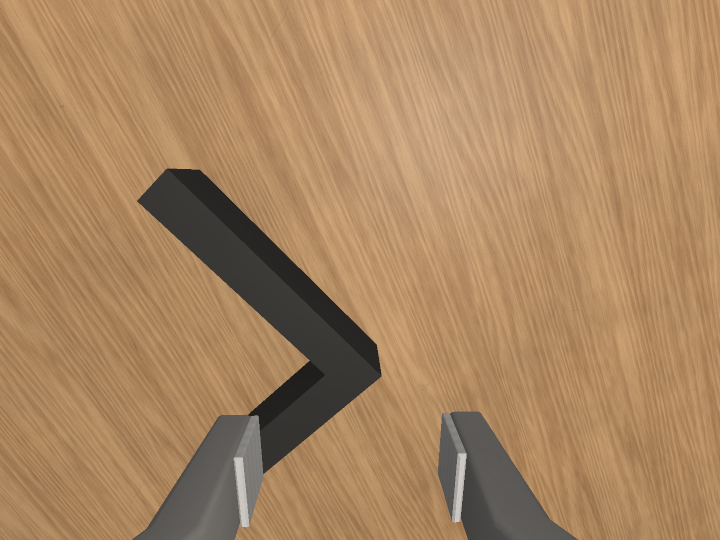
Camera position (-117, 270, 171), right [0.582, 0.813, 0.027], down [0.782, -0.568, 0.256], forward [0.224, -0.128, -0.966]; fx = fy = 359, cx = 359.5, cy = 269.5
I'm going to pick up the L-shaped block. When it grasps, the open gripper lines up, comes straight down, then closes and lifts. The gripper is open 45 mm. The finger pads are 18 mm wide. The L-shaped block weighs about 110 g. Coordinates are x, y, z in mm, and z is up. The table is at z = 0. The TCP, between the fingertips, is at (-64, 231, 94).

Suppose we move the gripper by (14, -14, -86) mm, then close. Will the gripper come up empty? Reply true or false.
false

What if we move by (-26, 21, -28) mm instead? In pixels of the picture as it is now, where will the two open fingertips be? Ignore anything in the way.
(281, 286) and (429, 285)

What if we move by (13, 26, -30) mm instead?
(370, 367) and (505, 366)

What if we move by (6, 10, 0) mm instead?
(306, 441) and (483, 438)

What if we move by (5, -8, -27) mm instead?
(271, 407) and (407, 405)

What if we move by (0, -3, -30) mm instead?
(276, 384) and (410, 383)

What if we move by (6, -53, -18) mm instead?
(161, 500) and (301, 497)

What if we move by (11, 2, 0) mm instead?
(294, 470) and (467, 467)

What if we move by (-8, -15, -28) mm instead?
(230, 392) and (368, 390)
